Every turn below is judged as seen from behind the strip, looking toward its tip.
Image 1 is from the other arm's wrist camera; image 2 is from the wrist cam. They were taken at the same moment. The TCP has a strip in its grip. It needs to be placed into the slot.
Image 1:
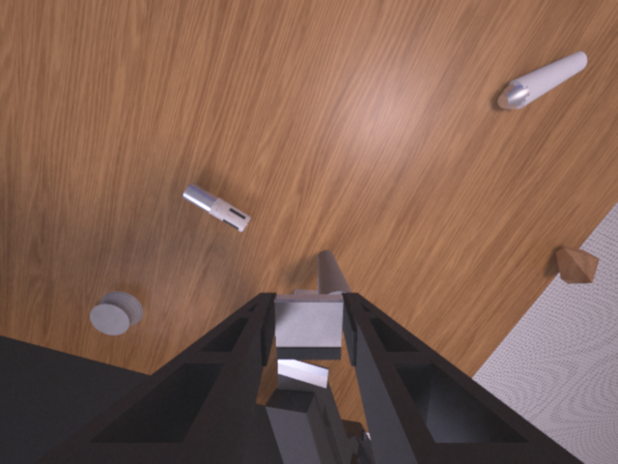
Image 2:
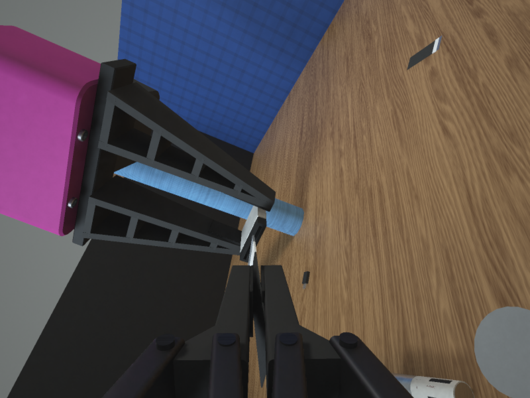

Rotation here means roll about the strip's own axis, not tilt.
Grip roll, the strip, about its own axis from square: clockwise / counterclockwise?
Clockwise

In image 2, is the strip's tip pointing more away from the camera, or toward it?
Away
